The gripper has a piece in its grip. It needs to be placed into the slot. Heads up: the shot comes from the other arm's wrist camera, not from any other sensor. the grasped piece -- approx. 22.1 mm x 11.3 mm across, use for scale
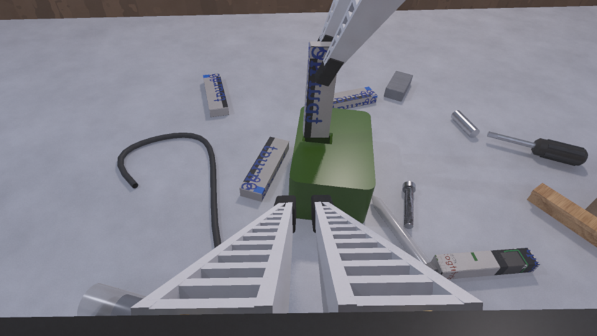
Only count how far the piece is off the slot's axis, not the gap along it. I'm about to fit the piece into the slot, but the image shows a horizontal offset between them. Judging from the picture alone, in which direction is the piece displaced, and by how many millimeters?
Left, 2.2 mm.
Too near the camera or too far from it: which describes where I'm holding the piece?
Too near the camera.
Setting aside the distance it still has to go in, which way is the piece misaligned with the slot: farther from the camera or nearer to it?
Nearer
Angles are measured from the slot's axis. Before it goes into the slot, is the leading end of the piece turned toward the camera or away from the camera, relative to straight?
toward
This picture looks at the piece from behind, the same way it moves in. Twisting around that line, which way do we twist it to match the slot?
Clockwise.
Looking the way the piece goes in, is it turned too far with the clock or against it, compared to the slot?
Against it
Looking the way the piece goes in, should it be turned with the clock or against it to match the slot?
With it
